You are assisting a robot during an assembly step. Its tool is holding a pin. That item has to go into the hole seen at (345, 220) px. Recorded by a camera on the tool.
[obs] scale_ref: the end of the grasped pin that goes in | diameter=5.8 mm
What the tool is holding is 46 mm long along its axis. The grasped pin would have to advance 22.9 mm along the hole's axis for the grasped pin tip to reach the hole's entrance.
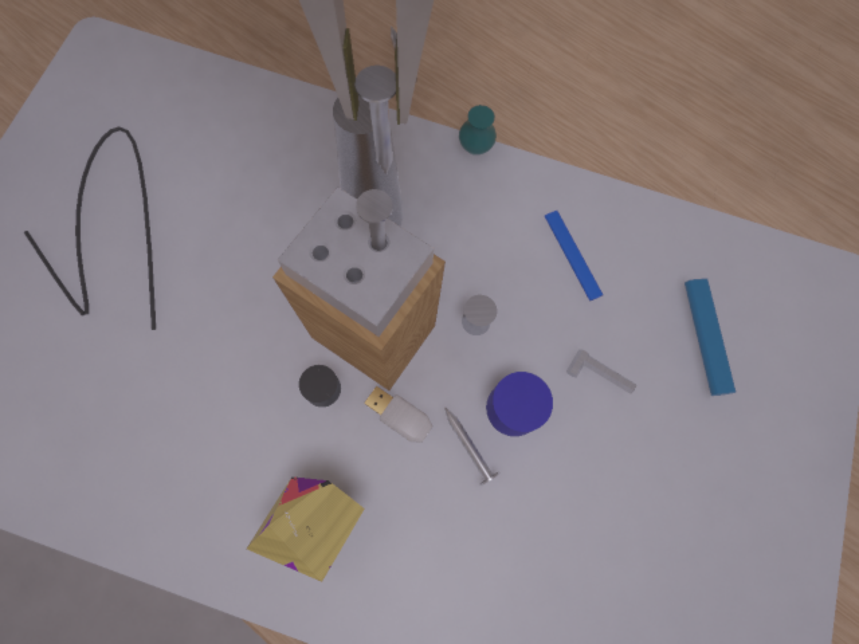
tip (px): x=386, y=172
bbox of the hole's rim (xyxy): [337, 213, 353, 227]
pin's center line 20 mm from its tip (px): x=382, y=138
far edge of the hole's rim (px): x=344, y=213
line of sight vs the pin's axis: 33.6°
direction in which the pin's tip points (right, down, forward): [-0.02, 0.32, 0.95]
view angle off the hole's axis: 27.1°
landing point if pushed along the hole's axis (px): x=388, y=202
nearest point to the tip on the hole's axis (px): x=338, y=191
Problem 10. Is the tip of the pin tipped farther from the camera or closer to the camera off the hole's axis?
closer
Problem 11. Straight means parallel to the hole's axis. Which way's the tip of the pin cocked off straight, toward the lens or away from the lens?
Toward
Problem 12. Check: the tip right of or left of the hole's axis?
right
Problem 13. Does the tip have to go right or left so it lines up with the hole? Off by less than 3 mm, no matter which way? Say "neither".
left
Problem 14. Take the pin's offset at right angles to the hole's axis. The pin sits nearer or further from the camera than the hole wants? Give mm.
Further, 5.3 mm.
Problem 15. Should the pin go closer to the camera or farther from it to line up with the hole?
Closer
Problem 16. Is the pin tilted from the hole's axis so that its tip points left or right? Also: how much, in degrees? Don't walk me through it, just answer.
0.8° right
